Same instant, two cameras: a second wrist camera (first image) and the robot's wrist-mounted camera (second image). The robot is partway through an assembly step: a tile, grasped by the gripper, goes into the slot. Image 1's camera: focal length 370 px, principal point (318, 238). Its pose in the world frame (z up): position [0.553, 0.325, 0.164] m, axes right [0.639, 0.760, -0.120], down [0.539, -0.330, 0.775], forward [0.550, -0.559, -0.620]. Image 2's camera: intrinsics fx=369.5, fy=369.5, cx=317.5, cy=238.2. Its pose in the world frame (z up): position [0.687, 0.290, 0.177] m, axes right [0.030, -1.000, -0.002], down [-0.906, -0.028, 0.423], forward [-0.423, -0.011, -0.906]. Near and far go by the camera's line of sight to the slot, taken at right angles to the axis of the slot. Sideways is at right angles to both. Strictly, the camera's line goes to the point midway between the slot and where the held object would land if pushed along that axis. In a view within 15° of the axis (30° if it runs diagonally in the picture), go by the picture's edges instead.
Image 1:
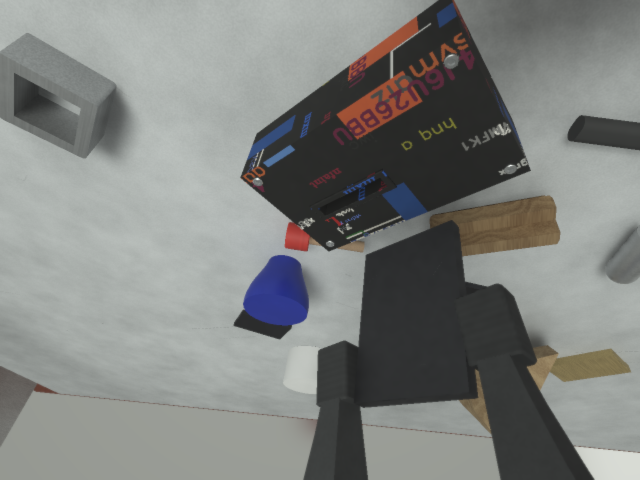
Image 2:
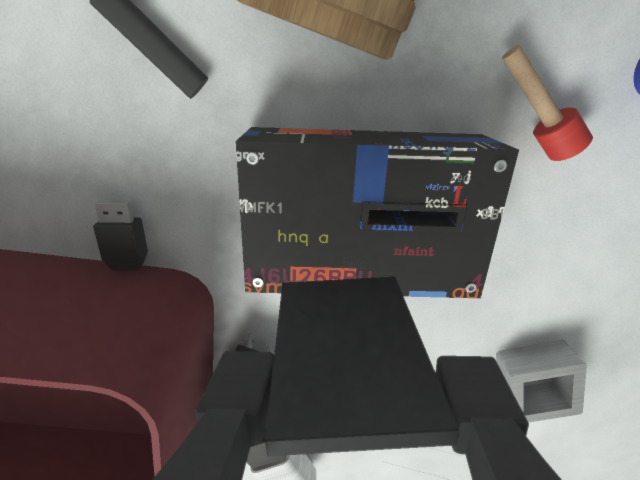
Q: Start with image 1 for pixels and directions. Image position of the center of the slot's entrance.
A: (350, 198)
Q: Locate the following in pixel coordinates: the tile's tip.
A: (408, 241)
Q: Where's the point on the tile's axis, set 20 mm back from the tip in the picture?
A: (409, 299)
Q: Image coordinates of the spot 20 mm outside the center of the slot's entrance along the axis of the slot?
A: (347, 234)
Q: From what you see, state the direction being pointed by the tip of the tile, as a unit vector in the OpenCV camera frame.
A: [0.14, -0.78, 0.60]
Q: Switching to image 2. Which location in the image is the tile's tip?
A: (338, 285)
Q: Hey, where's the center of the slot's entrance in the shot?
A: (413, 218)
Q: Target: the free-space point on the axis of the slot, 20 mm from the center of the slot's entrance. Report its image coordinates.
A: (427, 242)
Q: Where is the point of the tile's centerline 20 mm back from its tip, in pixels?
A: (345, 333)
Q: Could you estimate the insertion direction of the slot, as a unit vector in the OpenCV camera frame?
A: [0.00, -0.42, 0.91]
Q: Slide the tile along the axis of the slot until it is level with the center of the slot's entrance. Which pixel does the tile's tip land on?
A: (333, 228)
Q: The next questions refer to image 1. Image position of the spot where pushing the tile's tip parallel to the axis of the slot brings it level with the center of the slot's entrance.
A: (405, 160)
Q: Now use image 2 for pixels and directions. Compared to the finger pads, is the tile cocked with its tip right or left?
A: Left
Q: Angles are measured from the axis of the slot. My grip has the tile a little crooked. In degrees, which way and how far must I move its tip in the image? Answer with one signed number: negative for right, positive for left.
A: -2°
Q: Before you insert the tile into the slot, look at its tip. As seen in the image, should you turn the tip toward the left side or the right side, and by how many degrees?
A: The right side, 2 degrees
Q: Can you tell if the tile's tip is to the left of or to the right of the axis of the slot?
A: Left
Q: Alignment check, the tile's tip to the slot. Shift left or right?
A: Right
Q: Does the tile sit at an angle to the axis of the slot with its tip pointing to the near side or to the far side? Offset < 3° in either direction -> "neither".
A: neither
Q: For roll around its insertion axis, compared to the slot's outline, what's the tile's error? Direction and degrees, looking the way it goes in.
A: Counterclockwise 4°
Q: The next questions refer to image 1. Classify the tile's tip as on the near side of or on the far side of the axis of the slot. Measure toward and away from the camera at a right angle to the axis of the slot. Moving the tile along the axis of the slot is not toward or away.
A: Near side
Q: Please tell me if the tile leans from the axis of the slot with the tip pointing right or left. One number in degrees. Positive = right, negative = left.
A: 1
